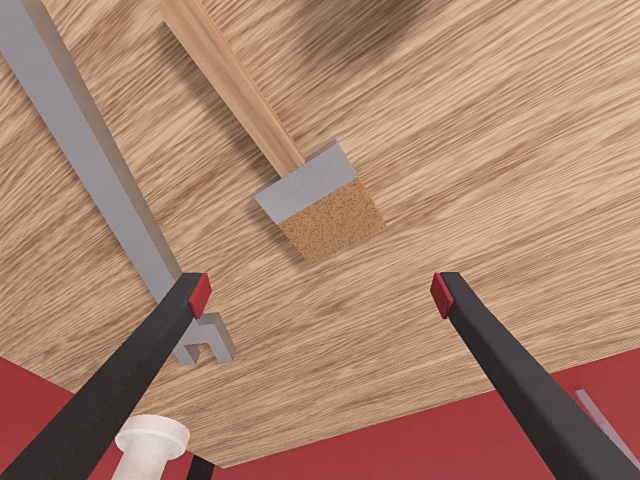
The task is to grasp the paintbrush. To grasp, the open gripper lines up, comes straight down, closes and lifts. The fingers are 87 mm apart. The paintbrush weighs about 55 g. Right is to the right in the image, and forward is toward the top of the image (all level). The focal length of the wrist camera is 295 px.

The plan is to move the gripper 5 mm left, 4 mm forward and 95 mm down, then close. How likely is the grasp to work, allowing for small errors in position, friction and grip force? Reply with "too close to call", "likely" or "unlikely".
too close to call

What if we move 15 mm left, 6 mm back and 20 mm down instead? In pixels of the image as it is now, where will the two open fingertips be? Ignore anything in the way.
(193, 262) and (381, 262)

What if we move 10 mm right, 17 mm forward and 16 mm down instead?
(237, 224) and (452, 224)
